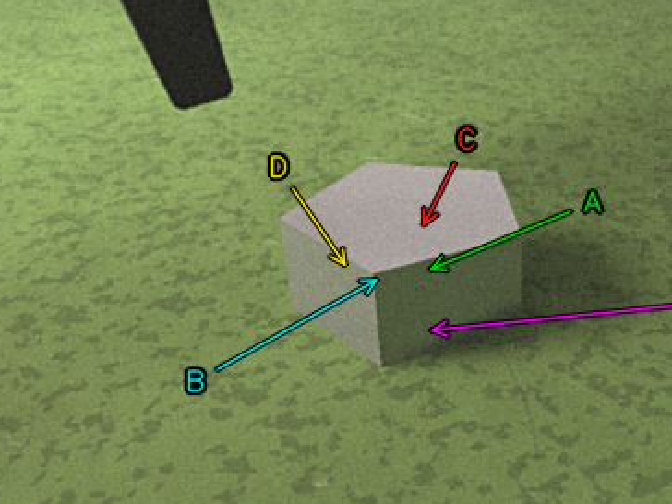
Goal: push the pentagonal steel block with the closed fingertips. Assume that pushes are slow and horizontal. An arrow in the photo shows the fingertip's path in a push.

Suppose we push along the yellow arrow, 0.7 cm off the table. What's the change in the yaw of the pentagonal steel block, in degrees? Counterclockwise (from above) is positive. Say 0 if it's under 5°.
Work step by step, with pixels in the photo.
The push goes from (292, 188) to (344, 264).
In the photo, it goes mostly down.
The center of mass is at (411, 252). Projected to the push's height, it's at (412, 270).
The push's line passes left of the center of mass.
Pushing down, left of the center of mass, turns it counterclockwise.
Answer: 12
